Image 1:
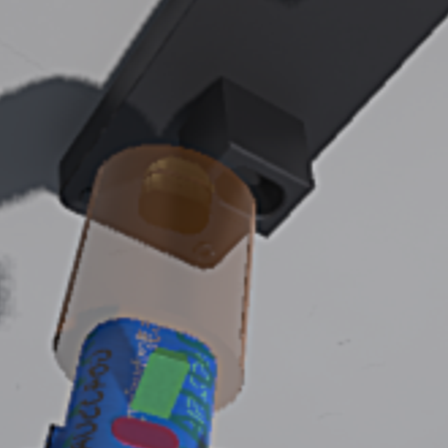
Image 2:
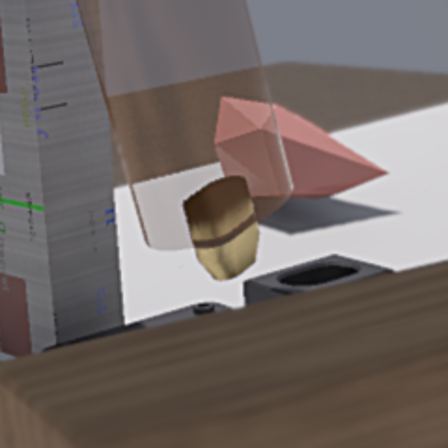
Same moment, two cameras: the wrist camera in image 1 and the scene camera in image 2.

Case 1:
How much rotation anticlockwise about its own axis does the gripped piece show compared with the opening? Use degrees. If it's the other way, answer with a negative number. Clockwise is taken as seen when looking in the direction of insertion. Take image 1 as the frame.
17
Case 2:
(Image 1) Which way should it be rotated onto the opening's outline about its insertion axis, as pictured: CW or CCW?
CW
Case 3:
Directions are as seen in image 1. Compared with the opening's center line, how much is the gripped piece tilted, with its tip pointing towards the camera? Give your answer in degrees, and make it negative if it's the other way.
-9
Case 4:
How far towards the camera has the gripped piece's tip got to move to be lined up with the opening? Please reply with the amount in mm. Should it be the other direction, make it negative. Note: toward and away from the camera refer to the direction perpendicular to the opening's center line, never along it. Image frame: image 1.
-10.1
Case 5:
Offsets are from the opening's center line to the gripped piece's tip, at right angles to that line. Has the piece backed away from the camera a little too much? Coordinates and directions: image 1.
No
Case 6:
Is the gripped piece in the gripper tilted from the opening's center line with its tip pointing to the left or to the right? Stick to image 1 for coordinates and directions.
Right
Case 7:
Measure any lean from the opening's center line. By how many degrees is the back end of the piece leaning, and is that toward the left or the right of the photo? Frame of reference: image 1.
7°, toward the left.
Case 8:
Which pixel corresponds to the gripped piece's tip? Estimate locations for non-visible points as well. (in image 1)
(180, 171)
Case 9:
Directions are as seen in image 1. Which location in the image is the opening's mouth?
(249, 194)
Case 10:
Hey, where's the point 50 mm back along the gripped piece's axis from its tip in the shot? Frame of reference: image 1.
(145, 380)
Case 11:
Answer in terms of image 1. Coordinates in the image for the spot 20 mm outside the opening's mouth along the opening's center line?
(261, 279)
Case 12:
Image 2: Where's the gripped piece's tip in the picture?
(235, 269)
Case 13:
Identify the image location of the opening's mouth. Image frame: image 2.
(318, 273)
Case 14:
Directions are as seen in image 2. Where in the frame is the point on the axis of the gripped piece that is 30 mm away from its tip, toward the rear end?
(180, 65)
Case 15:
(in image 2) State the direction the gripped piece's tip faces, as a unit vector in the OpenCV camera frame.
[0.25, 0.93, 0.27]
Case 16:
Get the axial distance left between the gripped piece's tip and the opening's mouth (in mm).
4.0 mm
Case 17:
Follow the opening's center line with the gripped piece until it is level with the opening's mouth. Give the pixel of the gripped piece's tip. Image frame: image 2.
(236, 296)
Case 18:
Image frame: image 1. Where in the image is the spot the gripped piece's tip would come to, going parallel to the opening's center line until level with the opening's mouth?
(179, 155)
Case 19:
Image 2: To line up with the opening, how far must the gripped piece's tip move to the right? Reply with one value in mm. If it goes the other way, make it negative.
11.8
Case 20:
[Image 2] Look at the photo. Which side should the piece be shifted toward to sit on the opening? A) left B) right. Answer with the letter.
B
